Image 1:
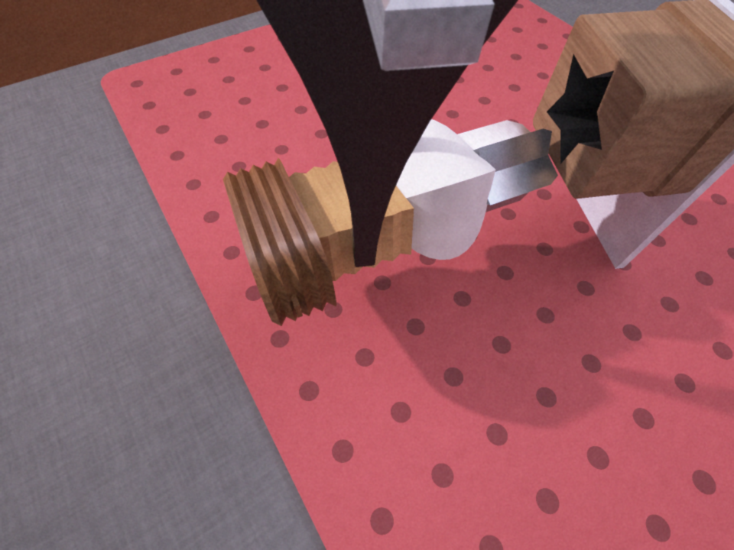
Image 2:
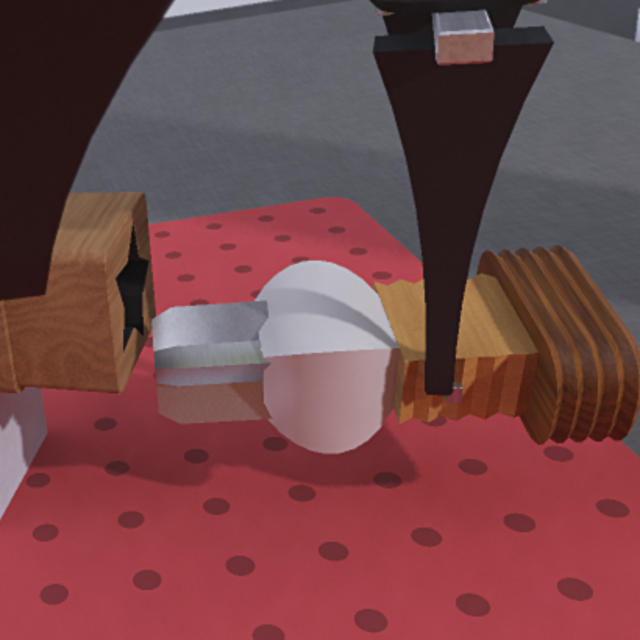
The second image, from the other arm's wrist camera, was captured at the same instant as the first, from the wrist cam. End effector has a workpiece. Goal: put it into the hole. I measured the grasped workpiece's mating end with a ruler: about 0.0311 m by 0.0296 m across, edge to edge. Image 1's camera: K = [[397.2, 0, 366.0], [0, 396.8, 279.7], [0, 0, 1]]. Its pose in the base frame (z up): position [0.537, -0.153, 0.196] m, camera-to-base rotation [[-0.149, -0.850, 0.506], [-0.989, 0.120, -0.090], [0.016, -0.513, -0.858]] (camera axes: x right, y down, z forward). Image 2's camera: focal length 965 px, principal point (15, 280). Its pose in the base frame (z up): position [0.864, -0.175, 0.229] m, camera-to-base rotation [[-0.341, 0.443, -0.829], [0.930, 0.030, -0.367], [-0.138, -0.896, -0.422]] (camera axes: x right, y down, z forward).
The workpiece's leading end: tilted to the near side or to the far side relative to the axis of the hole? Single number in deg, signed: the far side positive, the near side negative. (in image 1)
11
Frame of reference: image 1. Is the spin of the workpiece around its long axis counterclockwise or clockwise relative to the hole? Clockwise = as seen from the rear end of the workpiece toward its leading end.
Counterclockwise
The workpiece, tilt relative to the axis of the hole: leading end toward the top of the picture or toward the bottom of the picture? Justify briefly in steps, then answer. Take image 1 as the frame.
Leading end at (534, 156)
50 mm back along its center line: (416, 193)
If it were straight, that would be at (405, 168)
The difference has a component of 23.8 px toward the bottom of the picture
At about 2.84 px/mm, that's 23.8 / 2.84 = 8.4 mm
Its rear end leans asin(8.4 / 50) = 10° that way, so its leading end points toward the top of the picture
Final answer: Up
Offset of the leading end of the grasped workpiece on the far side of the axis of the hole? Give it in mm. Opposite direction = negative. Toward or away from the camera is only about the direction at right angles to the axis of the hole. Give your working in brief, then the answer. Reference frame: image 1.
Image 1: leading end at (534, 156), hole at (576, 111)
Image 2: leading end at (155, 365), hole at (133, 290)
Let g be the gap along the axis, d the offset away from image 1's camera, and s the offset downward in image 1
s ≈ 13.7 mm
In image 1 it looks 12.8 mm out along the axis: 0.84 g + 0.55 d - 0.03 s = 12.8
In image 2 it looks 20.4 mm across the axis (down is positive): 0.93 d + 0.36 s = 20.4
Solving: g = 4.8 mm, d = 16.6 mm
Final answer: 16.6
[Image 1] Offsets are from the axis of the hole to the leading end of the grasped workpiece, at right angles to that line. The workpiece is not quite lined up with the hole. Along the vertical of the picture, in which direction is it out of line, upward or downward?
Downward
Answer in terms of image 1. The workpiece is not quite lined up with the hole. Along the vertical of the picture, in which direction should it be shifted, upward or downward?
Upward
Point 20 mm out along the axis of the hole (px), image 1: (519, 116)
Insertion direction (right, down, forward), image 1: [0.99, -0.12, 0.09]
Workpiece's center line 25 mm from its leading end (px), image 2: (248, 359)
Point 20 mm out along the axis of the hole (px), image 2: (208, 292)
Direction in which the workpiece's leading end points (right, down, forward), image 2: [-0.99, 0.08, 0.15]
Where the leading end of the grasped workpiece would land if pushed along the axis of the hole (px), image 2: (137, 364)
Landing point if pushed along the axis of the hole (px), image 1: (547, 155)
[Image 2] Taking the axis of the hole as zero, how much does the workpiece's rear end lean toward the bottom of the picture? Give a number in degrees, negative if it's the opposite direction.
-7
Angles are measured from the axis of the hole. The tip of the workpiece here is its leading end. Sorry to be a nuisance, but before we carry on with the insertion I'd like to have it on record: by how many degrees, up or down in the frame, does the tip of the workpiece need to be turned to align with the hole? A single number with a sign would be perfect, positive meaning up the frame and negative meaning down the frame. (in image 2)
+7°
